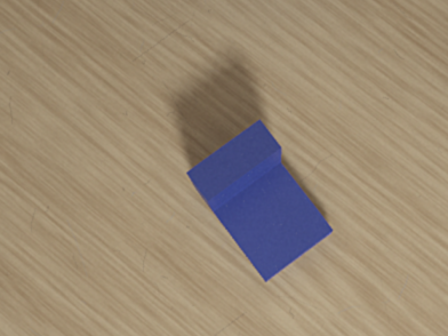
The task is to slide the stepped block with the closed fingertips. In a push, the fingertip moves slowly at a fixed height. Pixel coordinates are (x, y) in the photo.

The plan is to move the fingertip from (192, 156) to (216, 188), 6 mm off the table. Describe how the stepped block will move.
It slides, and turns counterclockwise by about 15° (seen from above).
